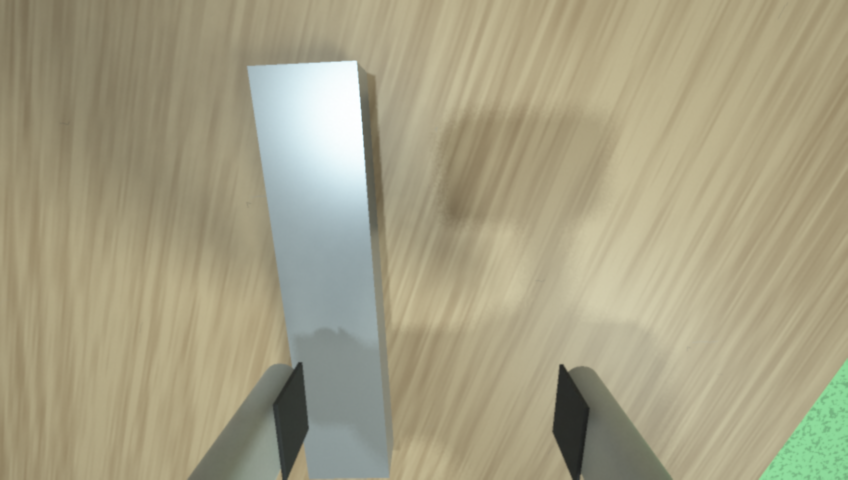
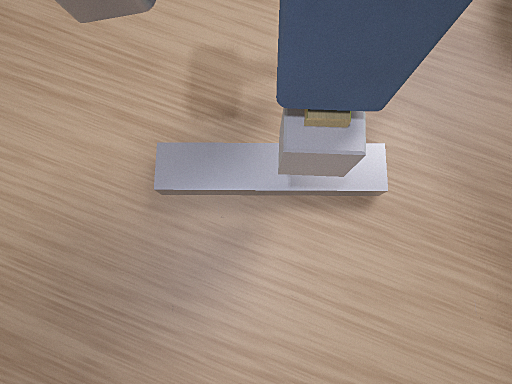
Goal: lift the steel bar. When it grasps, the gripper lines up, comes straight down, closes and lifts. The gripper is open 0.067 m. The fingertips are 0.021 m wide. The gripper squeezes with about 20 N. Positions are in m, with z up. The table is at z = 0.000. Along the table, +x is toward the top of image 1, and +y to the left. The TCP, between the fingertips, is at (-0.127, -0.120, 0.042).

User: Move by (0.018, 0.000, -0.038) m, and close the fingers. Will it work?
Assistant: No

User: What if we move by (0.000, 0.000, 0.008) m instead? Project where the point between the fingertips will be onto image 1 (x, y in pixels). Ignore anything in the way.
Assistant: (429, 418)

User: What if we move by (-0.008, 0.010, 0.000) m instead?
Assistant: (393, 421)
